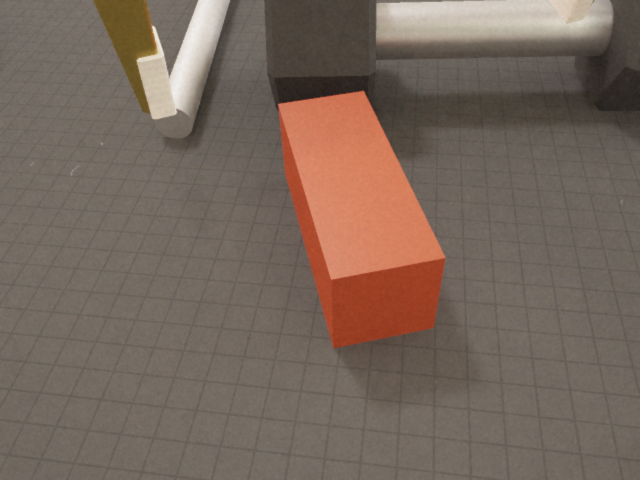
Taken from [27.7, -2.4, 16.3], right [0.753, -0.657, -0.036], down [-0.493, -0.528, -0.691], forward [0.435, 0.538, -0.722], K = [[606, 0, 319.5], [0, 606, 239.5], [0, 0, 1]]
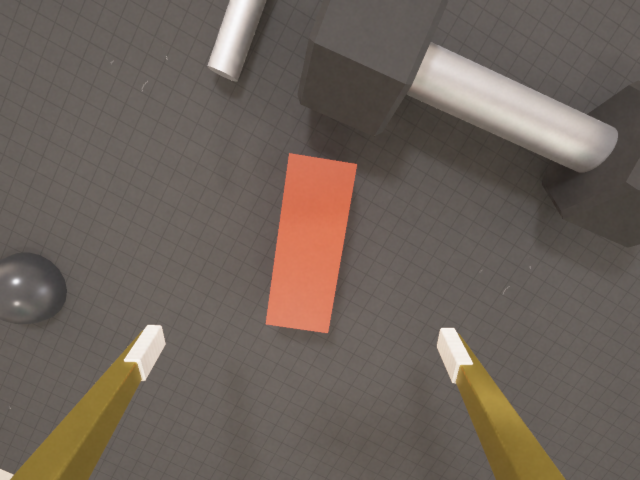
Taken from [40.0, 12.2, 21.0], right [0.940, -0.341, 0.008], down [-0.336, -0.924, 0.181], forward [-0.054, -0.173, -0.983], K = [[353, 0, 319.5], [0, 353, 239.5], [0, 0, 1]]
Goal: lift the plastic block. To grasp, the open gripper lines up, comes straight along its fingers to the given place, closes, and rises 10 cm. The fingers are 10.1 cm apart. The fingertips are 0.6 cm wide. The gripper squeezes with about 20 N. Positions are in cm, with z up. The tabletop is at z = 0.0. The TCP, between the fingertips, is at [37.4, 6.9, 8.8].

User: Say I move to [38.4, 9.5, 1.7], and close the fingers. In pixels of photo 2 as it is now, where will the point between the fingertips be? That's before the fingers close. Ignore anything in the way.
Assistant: [307, 230]

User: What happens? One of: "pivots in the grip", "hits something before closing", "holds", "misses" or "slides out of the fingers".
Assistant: holds
